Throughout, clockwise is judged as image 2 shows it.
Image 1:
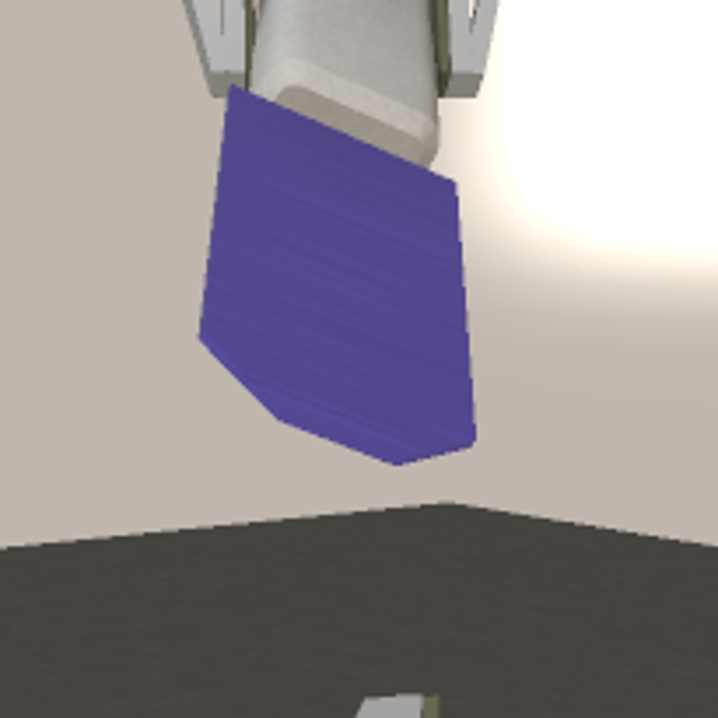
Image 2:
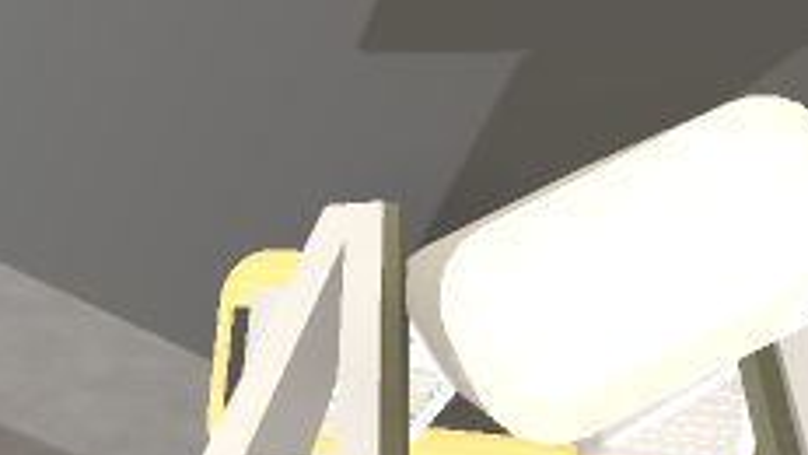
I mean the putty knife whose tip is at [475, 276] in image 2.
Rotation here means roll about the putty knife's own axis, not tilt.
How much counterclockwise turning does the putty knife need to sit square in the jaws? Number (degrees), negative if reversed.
-23
